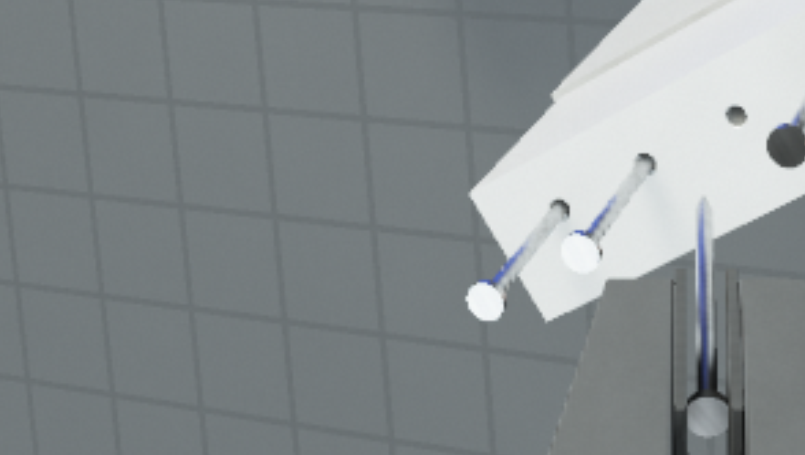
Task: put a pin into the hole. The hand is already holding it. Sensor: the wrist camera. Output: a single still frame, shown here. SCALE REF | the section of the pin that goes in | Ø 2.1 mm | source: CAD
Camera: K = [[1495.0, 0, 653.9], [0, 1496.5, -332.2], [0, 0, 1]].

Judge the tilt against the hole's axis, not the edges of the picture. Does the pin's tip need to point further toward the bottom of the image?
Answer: Yes

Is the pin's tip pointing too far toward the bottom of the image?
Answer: No

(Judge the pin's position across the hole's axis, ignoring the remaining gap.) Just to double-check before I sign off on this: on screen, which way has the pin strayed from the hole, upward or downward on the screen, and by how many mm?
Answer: Downward, 5.3 mm

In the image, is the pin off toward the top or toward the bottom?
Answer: Bottom

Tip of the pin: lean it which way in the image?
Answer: Right

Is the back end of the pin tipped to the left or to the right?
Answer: right

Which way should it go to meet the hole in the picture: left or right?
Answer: Right
